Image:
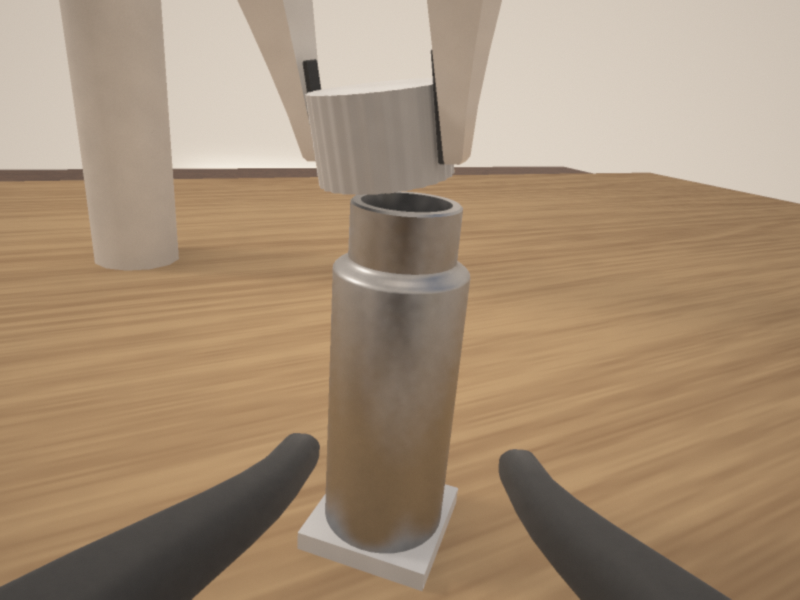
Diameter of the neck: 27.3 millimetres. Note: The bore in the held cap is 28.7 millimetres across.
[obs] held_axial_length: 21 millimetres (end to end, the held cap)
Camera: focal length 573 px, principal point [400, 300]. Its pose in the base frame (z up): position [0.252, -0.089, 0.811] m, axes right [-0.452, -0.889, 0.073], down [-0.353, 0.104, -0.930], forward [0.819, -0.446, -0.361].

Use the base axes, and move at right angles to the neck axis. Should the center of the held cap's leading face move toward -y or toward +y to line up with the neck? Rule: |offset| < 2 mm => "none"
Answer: -y

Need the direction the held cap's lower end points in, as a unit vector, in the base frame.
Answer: [-0.03, -0.17, -0.98]

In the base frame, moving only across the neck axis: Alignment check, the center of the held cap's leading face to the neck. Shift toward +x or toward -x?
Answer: -x

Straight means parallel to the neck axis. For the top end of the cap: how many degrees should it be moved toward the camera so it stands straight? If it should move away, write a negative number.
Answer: -3°

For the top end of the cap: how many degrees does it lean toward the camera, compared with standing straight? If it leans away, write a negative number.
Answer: +3°

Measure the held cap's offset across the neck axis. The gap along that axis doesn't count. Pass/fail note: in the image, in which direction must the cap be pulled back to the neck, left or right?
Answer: Right

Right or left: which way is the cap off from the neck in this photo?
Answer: It's off to the left.

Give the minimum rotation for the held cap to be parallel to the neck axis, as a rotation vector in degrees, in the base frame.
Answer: [10, -2, 0]

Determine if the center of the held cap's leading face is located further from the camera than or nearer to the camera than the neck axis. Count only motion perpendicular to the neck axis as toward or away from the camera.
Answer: Further
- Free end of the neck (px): [407, 201]
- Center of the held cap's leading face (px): [386, 177]
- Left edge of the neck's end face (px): [352, 197]
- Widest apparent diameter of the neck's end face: 108 px
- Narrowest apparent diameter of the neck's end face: 22 px
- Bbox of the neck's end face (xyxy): [352, 191, 460, 214]
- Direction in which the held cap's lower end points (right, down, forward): [0.10, 0.91, 0.41]
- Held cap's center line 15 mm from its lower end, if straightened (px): [390, 112]
